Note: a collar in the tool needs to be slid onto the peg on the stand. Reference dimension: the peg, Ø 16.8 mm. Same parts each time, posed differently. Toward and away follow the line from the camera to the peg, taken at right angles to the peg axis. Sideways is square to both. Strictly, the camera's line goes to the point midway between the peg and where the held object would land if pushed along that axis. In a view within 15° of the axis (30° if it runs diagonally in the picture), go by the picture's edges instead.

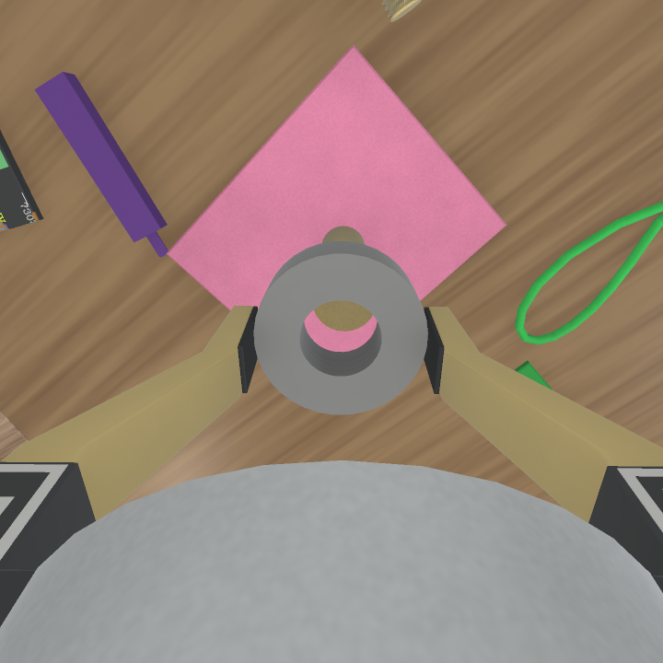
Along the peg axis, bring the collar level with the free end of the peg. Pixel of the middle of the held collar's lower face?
x=340, y=313
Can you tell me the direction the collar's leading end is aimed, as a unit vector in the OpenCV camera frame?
[0.01, -0.37, 0.93]

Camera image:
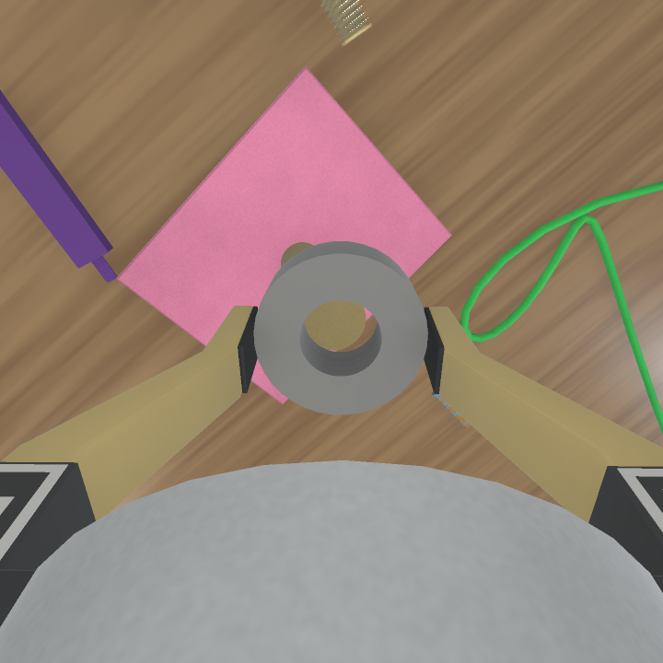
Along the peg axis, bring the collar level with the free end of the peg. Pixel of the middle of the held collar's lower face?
x=336, y=311
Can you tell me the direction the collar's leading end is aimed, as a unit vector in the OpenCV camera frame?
[0.01, -0.37, 0.93]

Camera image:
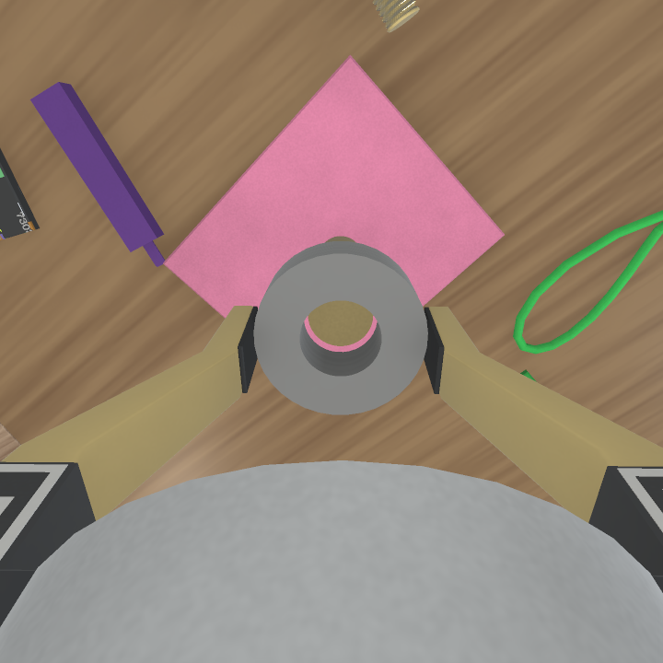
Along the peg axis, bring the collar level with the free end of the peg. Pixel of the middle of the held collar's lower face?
x=340, y=316
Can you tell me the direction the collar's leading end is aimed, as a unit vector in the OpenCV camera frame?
[0.01, -0.37, 0.93]

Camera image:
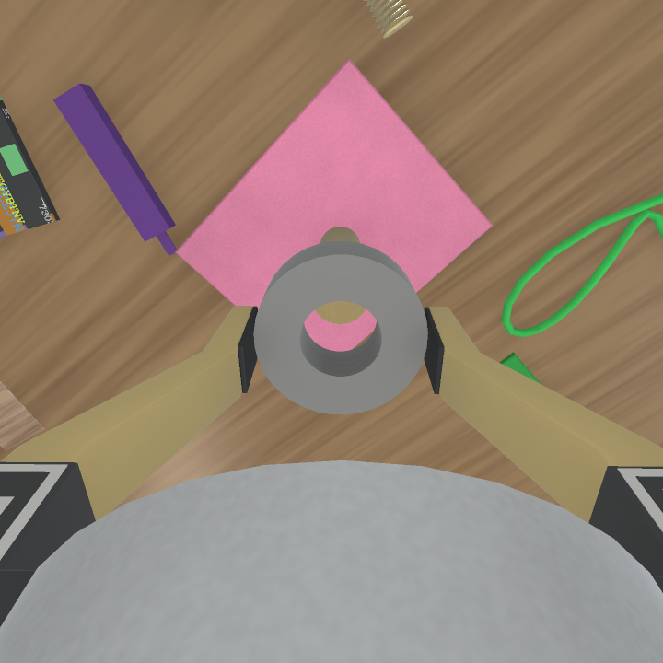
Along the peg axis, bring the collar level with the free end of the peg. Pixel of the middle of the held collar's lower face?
x=340, y=296
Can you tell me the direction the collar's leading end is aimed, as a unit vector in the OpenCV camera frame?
[0.00, -0.38, 0.92]

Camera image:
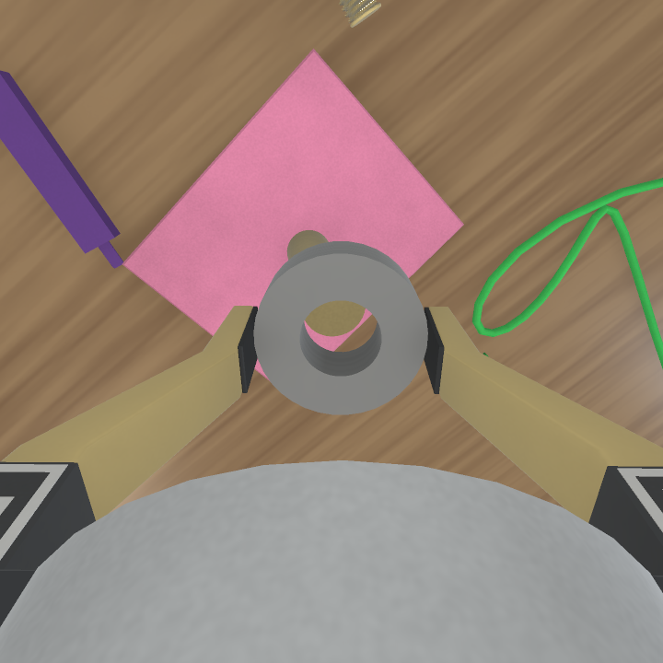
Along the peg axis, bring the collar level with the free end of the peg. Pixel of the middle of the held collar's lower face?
x=338, y=313
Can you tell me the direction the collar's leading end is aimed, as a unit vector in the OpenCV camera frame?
[0.01, -0.37, 0.93]

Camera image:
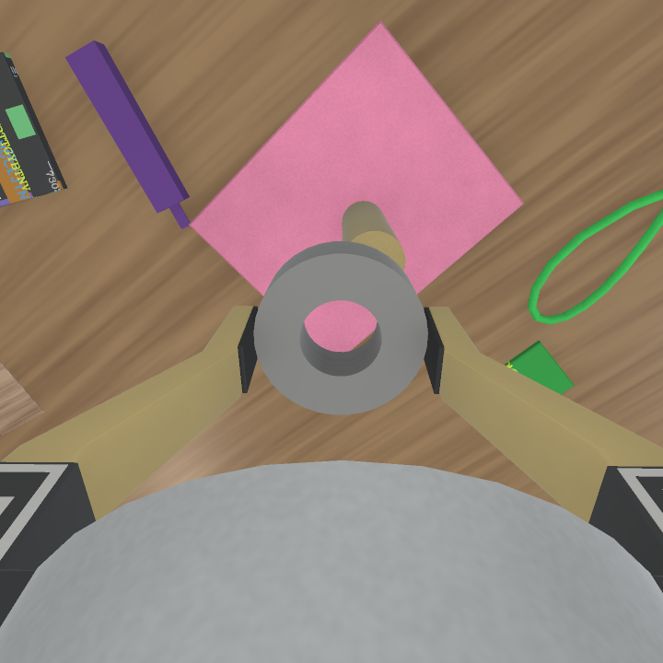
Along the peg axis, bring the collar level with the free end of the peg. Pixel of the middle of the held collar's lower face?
x=340, y=304
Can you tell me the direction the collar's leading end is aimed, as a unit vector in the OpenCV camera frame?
[0.01, -0.37, 0.93]

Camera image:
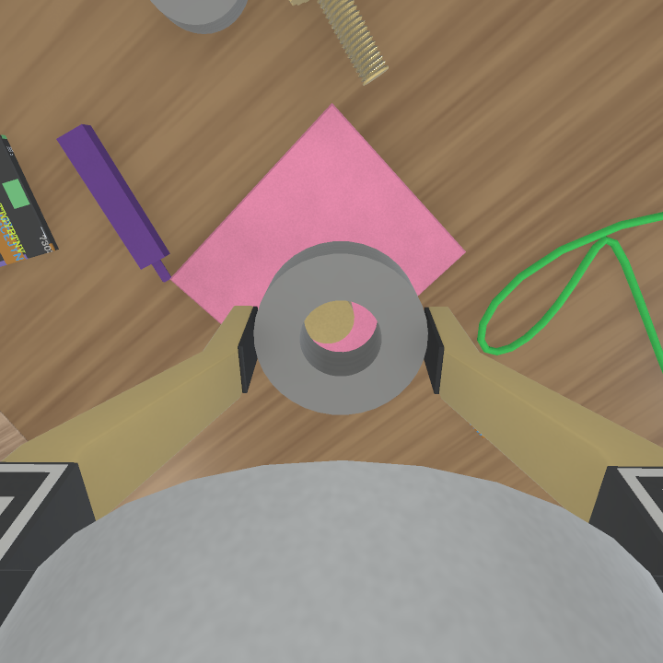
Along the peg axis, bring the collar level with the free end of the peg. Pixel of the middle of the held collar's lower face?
x=337, y=290
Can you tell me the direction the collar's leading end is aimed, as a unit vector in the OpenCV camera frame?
[0.01, -0.37, 0.93]

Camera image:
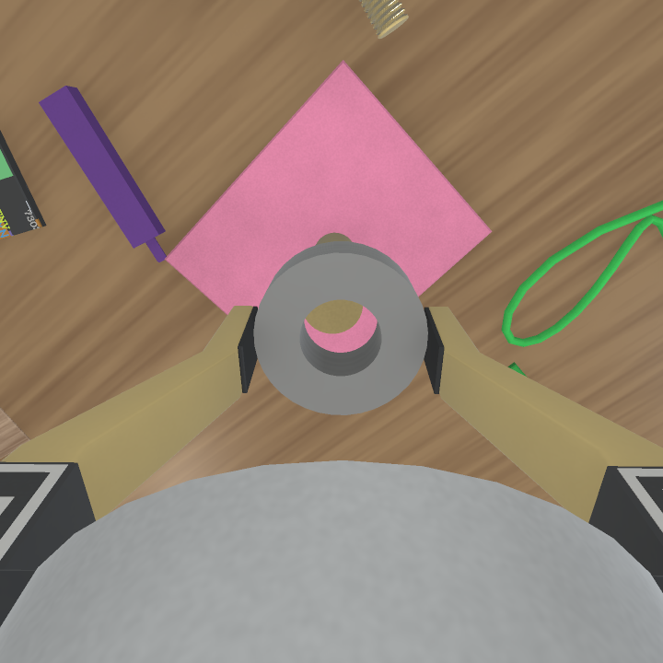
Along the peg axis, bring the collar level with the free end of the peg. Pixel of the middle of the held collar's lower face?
x=340, y=306
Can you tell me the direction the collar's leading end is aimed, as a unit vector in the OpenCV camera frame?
[0.01, -0.35, 0.94]
